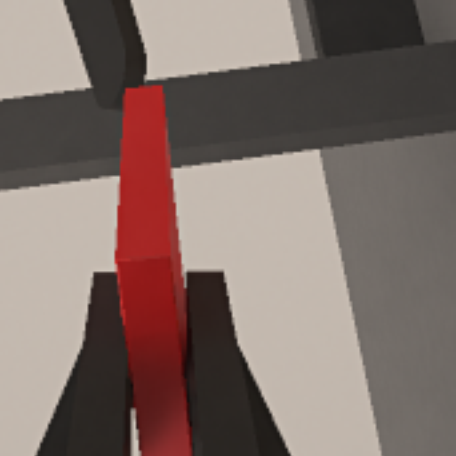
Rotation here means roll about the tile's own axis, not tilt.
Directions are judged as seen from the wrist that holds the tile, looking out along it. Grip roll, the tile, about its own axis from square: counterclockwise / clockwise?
counterclockwise
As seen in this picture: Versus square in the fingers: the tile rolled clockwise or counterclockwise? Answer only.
counterclockwise
